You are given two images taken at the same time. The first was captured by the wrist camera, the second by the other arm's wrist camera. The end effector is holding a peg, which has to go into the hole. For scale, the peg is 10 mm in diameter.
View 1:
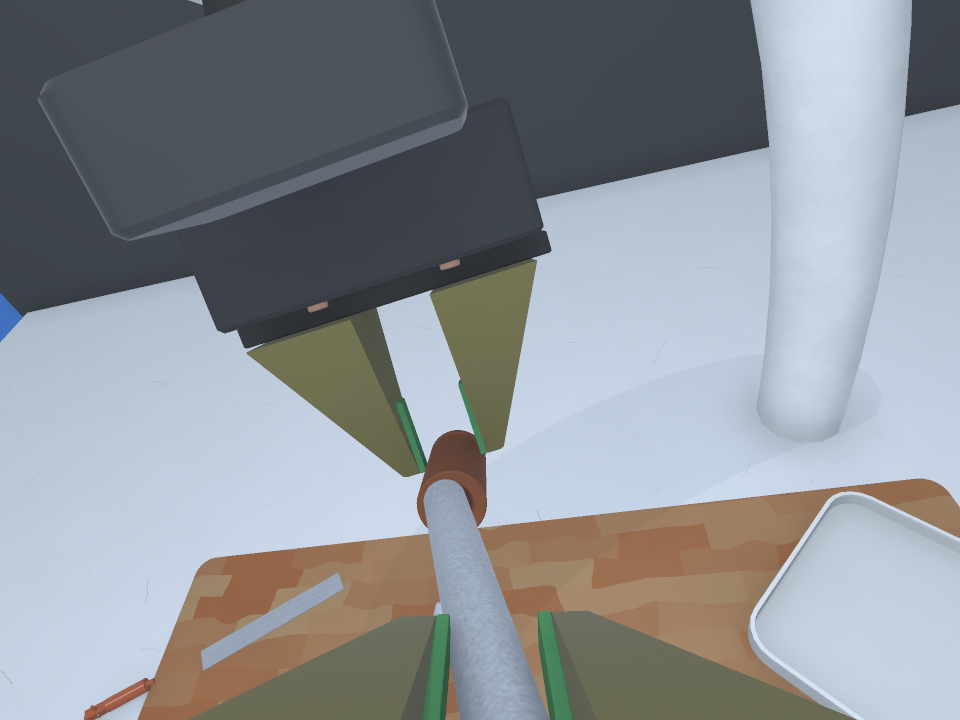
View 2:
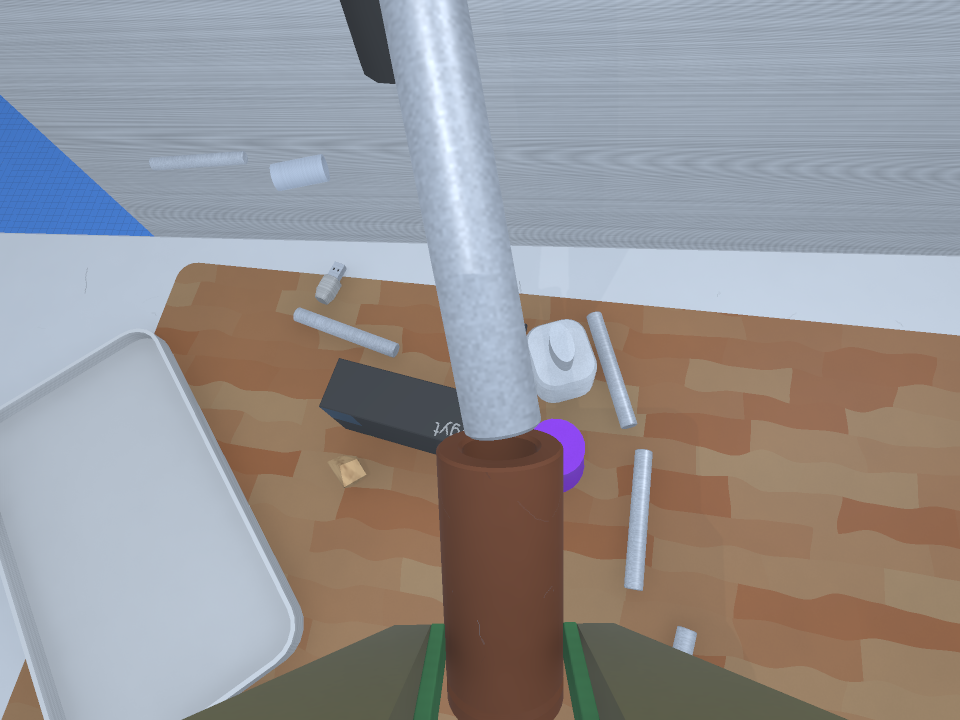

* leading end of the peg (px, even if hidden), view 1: x=444, y=498
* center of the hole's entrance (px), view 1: x=451, y=505
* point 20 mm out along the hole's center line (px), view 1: x=446, y=542
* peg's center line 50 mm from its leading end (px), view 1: x=477, y=621
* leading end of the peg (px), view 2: x=503, y=428
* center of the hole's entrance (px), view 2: x=499, y=444
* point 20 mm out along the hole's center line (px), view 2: x=495, y=297
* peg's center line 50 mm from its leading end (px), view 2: x=426, y=18
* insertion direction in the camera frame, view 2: [0.03, 0.98, 0.19]
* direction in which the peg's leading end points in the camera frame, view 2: [0.19, 0.97, 0.14]
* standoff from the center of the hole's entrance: 3.3 mm
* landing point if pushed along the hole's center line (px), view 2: x=504, y=453
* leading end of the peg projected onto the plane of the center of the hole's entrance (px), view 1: x=445, y=493
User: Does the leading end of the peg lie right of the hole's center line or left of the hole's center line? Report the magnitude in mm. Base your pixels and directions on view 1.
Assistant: left, 1.9 mm
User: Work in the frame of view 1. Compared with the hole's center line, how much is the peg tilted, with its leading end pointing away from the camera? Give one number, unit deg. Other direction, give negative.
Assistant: 2
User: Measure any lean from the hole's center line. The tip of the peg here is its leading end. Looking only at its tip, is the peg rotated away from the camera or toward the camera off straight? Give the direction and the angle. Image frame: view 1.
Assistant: Away from the camera, 2°
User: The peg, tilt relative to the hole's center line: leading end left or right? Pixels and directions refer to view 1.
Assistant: left
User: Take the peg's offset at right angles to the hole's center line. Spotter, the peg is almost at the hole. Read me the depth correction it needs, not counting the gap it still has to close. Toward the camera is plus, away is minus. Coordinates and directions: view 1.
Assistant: -2.6 mm
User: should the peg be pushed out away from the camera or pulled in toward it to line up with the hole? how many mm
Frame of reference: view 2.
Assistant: pushed out away from the camera, 3.2 mm
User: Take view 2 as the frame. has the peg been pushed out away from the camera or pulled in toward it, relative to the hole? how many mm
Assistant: pulled in toward the camera, 3.2 mm
